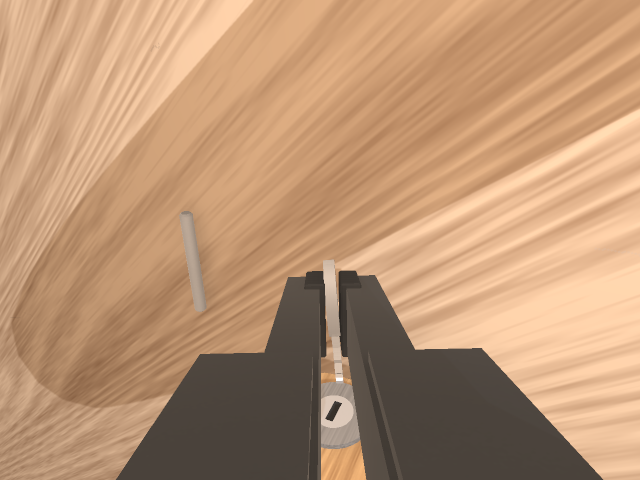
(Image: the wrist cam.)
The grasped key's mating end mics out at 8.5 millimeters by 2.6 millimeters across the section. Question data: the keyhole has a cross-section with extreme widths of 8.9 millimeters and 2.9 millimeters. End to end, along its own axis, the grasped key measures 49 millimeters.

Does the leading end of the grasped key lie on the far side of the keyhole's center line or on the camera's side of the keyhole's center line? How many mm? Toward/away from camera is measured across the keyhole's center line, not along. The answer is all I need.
Far side, 6 mm
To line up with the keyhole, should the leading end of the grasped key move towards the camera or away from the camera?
Towards
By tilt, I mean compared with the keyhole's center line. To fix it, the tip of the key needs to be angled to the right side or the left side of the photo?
It needs to be angled to the left side.
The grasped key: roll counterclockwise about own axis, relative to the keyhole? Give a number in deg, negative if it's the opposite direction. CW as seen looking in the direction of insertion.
26
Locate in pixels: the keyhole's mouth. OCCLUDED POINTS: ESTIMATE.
(333, 411)
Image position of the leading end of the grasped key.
(339, 380)
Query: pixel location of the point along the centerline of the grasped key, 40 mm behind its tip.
(331, 289)
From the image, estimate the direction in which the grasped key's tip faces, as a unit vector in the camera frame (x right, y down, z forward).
[0.09, 0.89, 0.44]
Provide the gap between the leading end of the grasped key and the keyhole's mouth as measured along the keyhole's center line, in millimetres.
9 mm
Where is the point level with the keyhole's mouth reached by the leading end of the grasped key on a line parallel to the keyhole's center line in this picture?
(340, 397)
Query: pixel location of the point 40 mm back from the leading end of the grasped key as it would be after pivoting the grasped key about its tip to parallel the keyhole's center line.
(336, 290)
